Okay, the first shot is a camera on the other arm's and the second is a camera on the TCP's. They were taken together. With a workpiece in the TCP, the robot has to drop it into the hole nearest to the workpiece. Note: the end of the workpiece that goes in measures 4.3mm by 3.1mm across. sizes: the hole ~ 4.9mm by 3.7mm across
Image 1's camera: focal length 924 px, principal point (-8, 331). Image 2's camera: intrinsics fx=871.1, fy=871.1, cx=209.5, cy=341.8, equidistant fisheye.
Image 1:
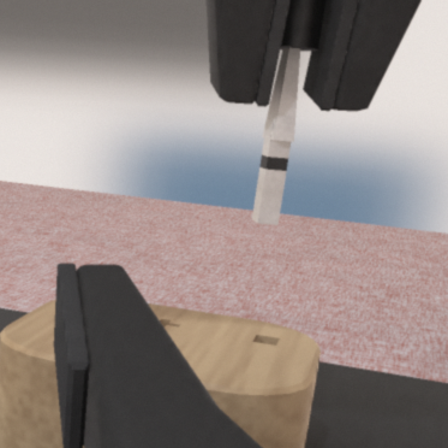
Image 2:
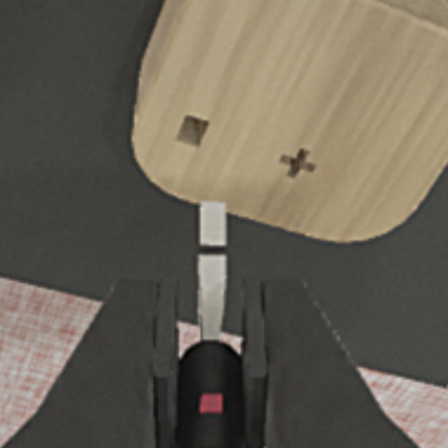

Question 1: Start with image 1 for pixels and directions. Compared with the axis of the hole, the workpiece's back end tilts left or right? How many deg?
0°

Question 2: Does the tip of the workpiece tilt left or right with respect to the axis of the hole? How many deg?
0°

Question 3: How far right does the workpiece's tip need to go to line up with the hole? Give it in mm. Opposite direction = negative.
2.9

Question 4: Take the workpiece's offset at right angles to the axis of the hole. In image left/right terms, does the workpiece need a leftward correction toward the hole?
No

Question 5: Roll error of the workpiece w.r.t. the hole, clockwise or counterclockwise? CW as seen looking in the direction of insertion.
Counterclockwise
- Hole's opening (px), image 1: (266, 340)
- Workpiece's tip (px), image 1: (264, 222)
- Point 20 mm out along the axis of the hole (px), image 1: (285, 215)
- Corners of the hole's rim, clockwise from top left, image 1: (256, 334), (279, 338), (276, 345), (252, 341)
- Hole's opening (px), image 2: (192, 131)
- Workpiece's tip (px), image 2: (212, 214)
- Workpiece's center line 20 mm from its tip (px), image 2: (211, 329)
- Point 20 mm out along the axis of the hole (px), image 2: (190, 219)
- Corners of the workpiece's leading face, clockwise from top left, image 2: (201, 201), (225, 201), (223, 226), (200, 226)
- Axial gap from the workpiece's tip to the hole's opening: 18.7 mm
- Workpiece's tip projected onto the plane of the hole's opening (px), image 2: (212, 132)
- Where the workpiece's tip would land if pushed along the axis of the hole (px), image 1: (247, 338)

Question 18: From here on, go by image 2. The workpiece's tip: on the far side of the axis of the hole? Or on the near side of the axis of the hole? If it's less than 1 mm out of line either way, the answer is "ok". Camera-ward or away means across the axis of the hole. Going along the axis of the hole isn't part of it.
ok
